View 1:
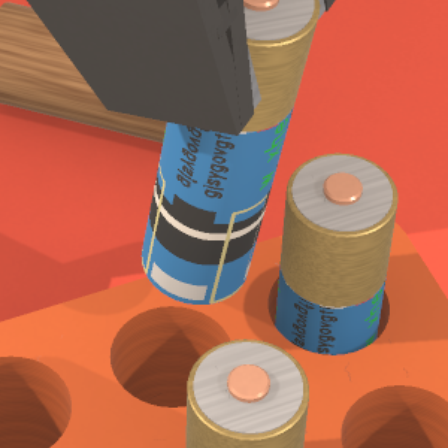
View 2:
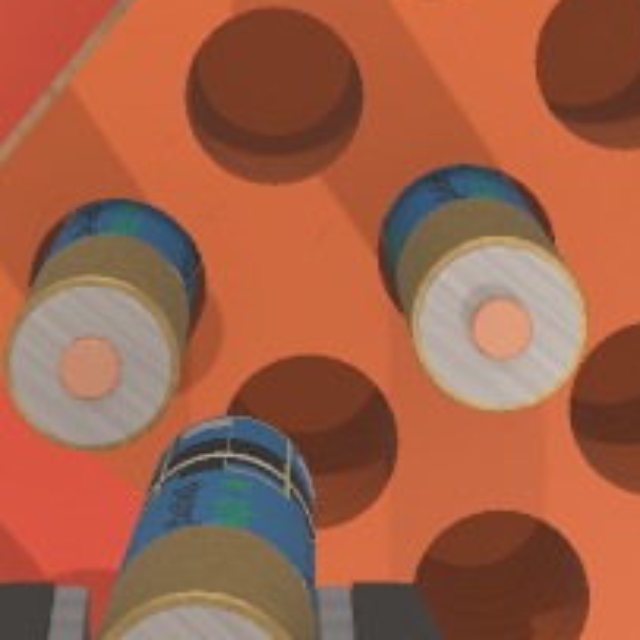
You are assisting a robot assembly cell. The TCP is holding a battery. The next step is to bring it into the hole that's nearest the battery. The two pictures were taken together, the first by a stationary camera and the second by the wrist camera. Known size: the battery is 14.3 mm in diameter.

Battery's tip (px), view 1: (194, 262)
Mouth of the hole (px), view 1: (172, 355)
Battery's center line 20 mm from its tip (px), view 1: (217, 167)
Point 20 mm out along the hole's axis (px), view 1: (173, 262)
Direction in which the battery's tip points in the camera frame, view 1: [-0.11, 0.64, 0.76]
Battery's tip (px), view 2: (231, 498)
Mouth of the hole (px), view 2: (309, 442)
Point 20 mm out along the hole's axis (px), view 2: (314, 528)
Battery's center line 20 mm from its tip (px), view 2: (221, 566)
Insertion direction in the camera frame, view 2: [0.01, -0.03, 1.00]
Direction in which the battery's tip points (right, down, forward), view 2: [0.03, 0.10, 0.99]
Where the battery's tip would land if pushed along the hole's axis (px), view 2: (235, 448)
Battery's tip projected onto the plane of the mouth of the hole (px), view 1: (193, 317)

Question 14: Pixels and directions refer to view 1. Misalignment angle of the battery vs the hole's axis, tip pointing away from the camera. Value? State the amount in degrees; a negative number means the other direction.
3

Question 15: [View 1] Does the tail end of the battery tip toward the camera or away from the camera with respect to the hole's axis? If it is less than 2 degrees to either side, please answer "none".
Toward

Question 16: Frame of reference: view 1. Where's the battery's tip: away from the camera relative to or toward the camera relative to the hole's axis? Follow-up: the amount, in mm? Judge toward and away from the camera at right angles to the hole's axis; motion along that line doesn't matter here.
6.5 mm away

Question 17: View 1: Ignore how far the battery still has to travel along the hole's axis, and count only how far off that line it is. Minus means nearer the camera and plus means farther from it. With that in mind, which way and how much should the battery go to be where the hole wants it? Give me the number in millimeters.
-6.5 mm

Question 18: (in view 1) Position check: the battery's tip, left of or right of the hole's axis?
Right

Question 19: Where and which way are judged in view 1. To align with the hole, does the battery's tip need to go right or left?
Left

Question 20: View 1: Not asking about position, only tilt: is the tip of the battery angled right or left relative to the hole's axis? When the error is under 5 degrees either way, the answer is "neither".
Left

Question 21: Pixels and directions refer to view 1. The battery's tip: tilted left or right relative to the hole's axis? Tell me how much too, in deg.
7 degrees left

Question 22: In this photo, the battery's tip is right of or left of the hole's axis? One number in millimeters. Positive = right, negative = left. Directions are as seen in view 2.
-7.0
